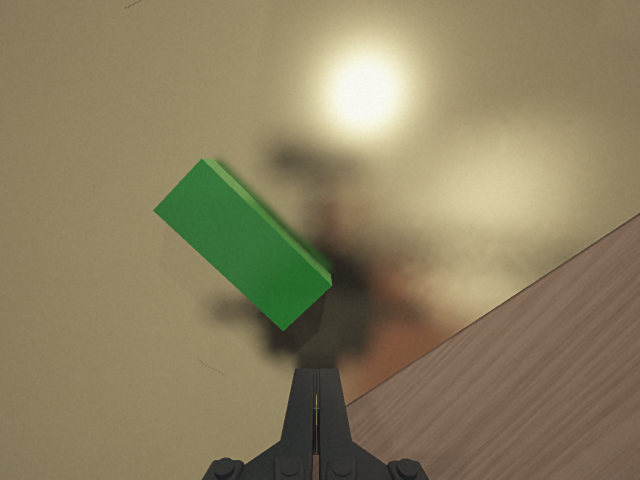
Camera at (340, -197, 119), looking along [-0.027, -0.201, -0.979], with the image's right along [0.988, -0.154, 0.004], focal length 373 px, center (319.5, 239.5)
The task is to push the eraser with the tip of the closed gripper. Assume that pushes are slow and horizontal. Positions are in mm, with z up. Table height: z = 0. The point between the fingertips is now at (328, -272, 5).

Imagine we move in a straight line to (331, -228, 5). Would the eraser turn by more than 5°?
Yes

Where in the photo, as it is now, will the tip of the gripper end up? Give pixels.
(303, 264)

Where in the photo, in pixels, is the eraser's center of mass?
(247, 244)

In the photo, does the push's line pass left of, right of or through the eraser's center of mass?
Right of it
